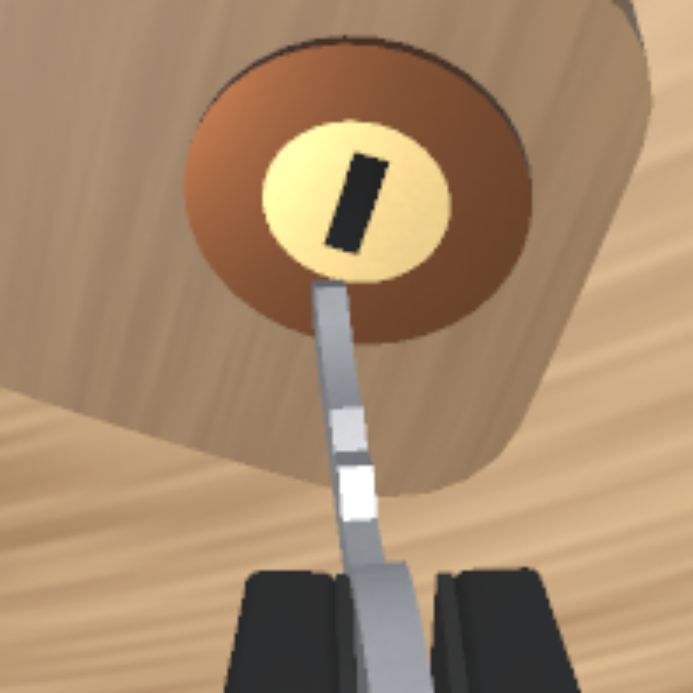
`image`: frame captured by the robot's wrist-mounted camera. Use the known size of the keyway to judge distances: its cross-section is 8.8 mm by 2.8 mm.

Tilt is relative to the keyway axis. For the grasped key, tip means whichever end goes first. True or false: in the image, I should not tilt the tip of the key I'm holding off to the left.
True
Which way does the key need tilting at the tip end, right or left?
Right
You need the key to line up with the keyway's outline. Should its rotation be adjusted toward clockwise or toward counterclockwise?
It should be adjusted toward clockwise.
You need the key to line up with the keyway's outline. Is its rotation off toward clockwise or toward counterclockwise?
It's off toward counterclockwise.
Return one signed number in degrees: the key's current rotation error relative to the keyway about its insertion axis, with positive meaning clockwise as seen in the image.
-15
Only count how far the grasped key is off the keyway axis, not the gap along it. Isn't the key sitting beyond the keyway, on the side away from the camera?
Yes
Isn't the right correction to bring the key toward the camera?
Yes
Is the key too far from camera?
Yes
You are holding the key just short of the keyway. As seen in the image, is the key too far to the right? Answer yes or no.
No
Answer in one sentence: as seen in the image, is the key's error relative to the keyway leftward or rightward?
Its error is leftward.
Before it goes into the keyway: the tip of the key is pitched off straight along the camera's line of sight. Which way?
Toward the lens
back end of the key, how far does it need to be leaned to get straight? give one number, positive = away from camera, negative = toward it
-13°
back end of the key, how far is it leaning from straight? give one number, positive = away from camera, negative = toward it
+13°
